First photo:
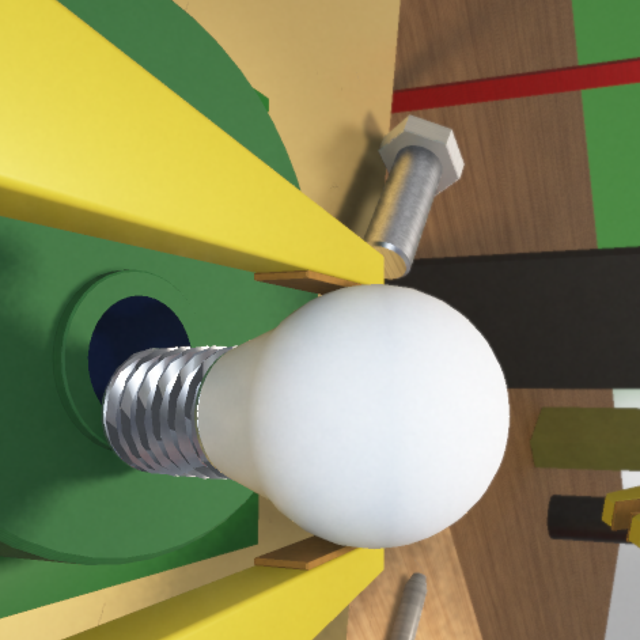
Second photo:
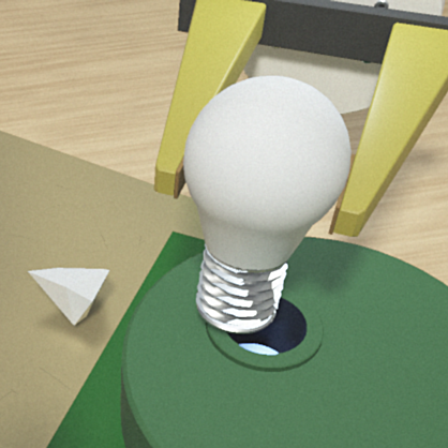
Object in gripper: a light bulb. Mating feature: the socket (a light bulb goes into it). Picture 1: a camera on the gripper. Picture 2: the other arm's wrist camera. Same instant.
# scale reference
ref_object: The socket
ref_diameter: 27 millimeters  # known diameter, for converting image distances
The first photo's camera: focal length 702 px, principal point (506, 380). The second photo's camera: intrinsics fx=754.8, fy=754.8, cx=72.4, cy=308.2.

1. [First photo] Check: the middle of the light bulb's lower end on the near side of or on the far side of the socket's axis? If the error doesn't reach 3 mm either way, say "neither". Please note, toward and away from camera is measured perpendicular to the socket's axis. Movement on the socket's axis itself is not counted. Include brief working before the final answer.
The first photo: leading end at (155, 411), socket at (144, 361)
The second photo: leading end at (234, 309), socket at (264, 322)
Let g be the gap along the axis, d the offset away from the first photo's camera, and s the offset downward in the first photo
s ≈ 10.1 mm
In the first photo it looks 1.7 mm out along the axis: 0.71 g + 0.7 d - 0.03 s = 1.7
In the second photo it looks 2.1 mm out along the axis: 0.69 g - 0.72 d + 0.06 s = 2.1
Solving: g = 2.5 mm, d = 0.3 mm
So: neither
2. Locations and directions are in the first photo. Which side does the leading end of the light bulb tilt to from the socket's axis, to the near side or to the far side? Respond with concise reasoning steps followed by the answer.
If it were straight, the light bulb would be seen about 46° from end-on
It's seen about 39° from end-on
Its rear end leans 46 - 39 = 7° to the near side, so its leading end points to the far side
So: far side
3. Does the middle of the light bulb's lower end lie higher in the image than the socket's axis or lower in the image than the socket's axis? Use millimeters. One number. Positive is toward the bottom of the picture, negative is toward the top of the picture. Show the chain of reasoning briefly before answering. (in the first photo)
Leading end at (155, 411), socket at (144, 361)
Gap along the axis ≈ 2.5 mm
Pushed straight in, it lands at (146, 410)
Its miss has a component of 49.1 px toward the bottom of the picture
Scale that way ≈ 4.87 px/mm
Offset = 49.1 / 4.87 = 10.1 mm
So: 10.1
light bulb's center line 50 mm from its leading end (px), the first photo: (358, 414)
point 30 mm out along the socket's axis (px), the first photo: (269, 360)
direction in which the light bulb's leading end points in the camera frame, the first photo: [-0.91, 0.00, 0.41]
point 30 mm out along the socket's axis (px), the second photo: (279, 253)
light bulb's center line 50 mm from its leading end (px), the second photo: (262, 174)
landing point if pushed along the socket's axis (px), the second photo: (233, 314)
